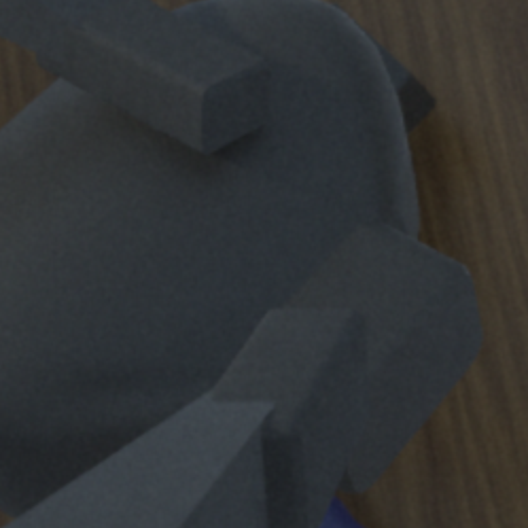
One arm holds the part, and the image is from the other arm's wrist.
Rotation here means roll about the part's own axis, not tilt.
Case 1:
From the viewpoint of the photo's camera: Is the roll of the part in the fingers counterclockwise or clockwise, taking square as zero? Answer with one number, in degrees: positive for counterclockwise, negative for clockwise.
+21

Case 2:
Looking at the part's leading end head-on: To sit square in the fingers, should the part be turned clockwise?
yes

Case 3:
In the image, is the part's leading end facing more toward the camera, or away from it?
toward
